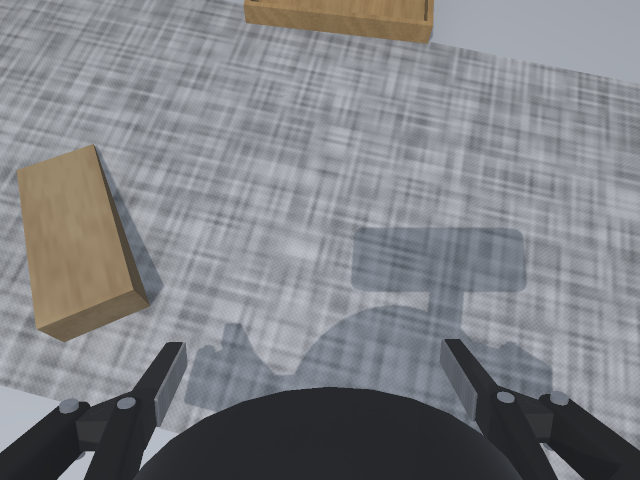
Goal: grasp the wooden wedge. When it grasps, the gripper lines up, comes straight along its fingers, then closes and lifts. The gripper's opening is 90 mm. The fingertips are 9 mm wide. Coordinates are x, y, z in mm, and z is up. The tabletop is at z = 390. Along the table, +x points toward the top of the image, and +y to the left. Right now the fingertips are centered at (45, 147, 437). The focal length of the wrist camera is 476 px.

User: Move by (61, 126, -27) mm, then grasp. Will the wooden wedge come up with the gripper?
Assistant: No

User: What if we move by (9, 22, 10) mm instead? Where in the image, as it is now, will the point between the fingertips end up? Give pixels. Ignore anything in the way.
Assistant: (251, 320)

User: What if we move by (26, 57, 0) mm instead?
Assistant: (163, 281)

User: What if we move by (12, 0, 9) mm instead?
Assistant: (315, 312)

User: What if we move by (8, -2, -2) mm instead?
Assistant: (321, 330)
